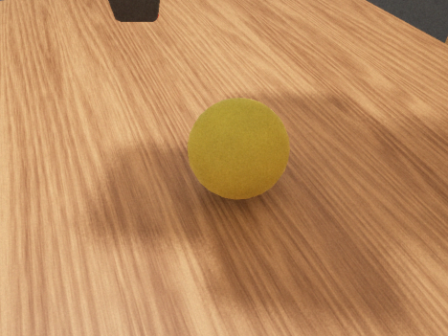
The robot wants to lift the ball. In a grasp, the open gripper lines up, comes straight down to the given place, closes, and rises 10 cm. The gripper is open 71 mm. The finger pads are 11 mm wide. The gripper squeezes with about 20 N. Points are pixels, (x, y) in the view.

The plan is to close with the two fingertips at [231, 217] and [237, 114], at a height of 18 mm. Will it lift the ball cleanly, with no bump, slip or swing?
Yes.
